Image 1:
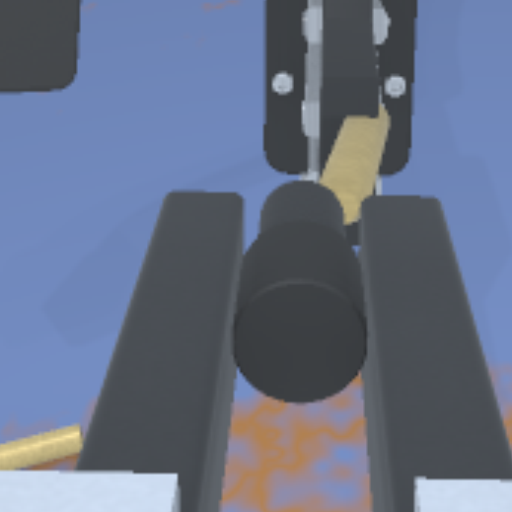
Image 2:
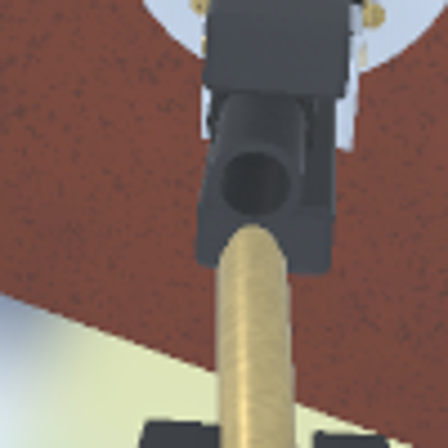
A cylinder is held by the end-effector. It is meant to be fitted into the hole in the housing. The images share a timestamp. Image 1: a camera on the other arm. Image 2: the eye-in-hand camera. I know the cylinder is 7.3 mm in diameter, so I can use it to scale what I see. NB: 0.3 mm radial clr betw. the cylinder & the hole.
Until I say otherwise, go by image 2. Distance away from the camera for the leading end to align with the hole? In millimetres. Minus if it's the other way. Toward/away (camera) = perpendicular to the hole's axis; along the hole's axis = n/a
-5
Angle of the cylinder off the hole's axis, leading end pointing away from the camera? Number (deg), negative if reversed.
-7
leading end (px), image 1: (339, 207)
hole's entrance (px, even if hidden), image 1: (302, 219)
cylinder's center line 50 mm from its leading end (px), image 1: (367, 121)
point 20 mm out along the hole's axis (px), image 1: (303, 166)
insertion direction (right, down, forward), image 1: [0.00, 0.26, -0.97]
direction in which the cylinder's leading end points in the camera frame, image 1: [-0.12, 0.19, -0.98]
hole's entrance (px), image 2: (255, 184)
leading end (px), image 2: (252, 244)
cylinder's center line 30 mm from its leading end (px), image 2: (256, 429)
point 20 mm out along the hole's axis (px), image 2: (244, 272)
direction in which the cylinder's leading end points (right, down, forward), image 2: [-0.05, -0.61, 0.79]
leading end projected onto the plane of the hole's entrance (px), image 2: (254, 223)
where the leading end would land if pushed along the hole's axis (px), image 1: (340, 221)
